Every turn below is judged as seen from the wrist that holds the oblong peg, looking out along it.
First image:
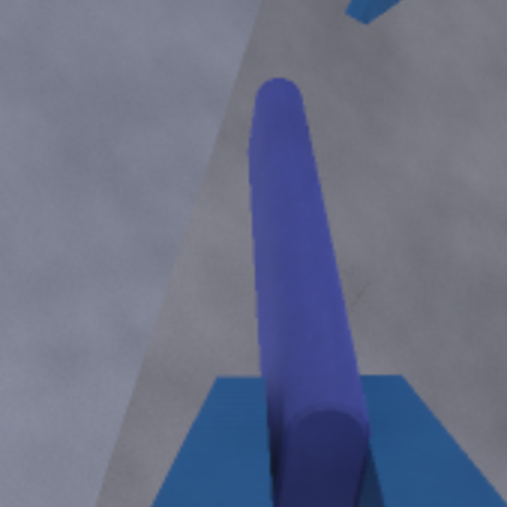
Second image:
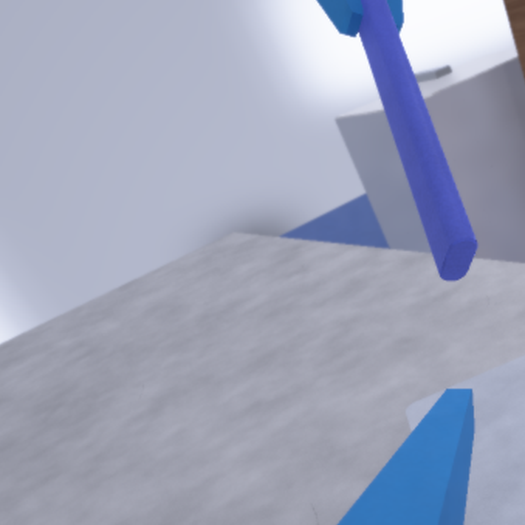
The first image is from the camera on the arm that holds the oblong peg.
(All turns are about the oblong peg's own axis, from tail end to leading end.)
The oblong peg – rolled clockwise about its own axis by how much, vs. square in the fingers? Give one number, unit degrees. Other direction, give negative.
+8.4
